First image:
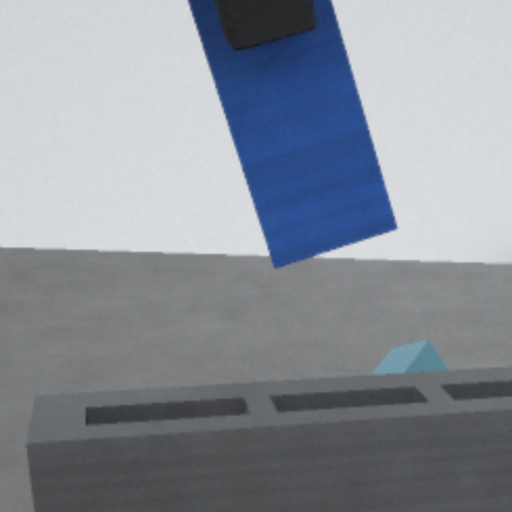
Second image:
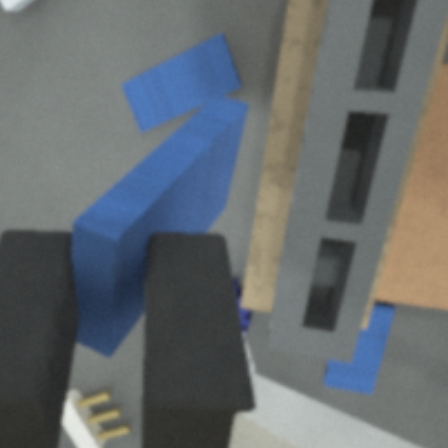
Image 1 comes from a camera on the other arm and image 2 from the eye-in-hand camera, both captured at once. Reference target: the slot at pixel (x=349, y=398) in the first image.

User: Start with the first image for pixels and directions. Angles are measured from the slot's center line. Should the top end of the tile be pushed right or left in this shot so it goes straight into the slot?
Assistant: Right.

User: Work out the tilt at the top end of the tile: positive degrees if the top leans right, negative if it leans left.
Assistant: -18°

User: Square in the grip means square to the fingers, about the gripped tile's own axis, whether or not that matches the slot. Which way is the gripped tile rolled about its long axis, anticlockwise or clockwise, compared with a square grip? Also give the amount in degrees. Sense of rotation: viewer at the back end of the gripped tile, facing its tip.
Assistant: clockwise, 5°

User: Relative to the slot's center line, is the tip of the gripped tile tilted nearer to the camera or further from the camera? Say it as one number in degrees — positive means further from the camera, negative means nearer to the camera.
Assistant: -9

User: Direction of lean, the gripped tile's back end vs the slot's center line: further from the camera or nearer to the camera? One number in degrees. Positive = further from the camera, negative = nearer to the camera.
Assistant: 9

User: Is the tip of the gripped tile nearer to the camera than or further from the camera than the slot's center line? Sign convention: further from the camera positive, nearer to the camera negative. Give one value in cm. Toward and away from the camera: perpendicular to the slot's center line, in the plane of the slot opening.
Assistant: 2.64

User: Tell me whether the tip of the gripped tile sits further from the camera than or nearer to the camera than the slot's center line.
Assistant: further

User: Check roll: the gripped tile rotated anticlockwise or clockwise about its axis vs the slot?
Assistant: clockwise
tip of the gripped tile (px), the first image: (335, 248)
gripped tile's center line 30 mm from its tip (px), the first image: (280, 69)
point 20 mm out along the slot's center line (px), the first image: (350, 267)
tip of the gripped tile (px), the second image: (221, 154)
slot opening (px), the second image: (355, 170)
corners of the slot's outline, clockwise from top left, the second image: (348, 110), (389, 113), (361, 225), (324, 220)
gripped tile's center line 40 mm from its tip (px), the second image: (116, 270)
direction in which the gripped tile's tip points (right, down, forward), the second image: [0.48, -0.58, 0.65]
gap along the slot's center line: 1.79 cm
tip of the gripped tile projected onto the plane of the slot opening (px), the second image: (233, 140)
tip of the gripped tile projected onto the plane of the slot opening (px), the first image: (335, 350)

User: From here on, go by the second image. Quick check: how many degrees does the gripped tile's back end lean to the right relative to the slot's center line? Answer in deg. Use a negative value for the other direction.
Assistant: -13

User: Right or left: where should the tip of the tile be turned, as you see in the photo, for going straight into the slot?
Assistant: left
